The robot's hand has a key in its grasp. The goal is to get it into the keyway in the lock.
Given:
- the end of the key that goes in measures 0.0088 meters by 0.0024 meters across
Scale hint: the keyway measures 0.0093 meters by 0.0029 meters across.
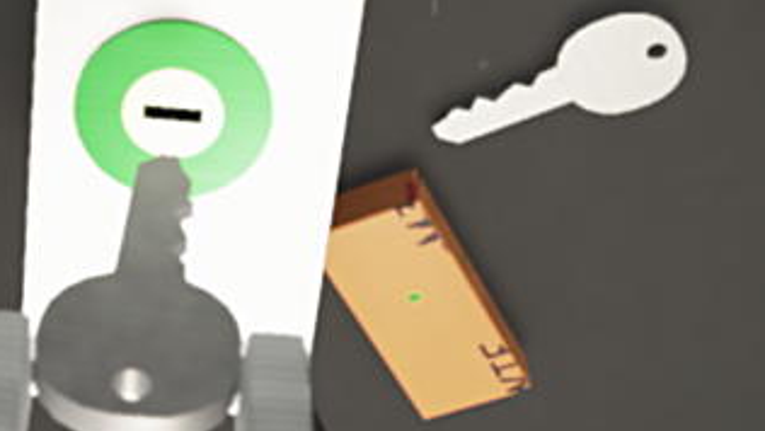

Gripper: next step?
Tilt the key's back end 3 deg right, pivoting on its tip. Shift the key 3.2 mm away from the camera. Then guide it straight in.
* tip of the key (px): (170, 161)
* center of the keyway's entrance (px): (172, 113)
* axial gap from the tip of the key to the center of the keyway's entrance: 17.7 mm
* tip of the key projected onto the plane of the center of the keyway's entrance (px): (174, 95)
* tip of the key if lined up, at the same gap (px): (168, 181)
